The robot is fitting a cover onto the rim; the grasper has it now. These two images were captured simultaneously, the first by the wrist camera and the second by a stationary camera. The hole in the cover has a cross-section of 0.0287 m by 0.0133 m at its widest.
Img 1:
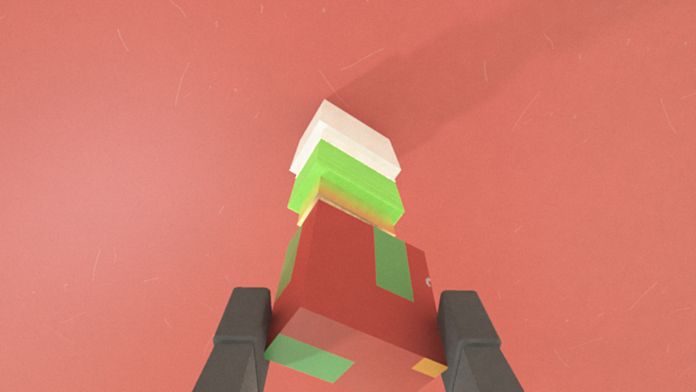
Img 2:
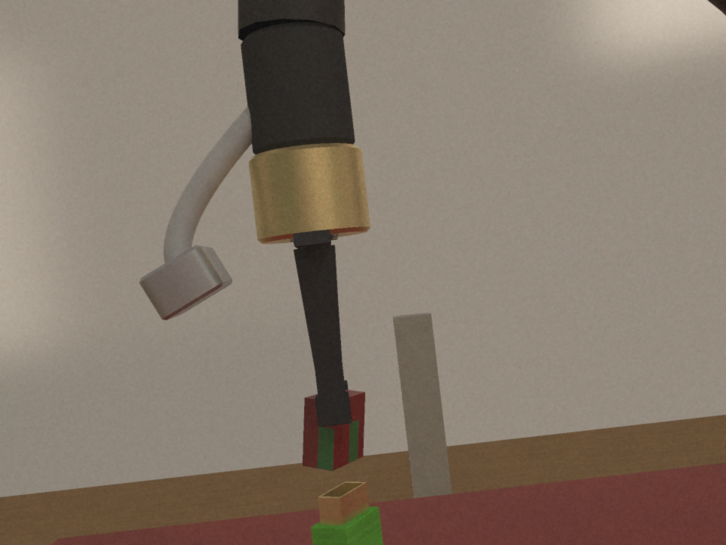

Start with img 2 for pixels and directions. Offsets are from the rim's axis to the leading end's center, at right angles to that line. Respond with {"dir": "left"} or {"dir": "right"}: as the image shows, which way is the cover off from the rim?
{"dir": "left"}

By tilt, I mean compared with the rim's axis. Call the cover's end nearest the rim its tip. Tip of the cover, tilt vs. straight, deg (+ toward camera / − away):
-2°

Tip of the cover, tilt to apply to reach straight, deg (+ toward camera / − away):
2°

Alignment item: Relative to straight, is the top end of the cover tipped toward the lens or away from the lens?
The top end is tipped 2° toward the lens.

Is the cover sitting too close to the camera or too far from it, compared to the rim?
Too far

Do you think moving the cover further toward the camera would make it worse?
No

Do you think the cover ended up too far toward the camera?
No

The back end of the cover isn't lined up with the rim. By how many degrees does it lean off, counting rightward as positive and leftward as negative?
+8°
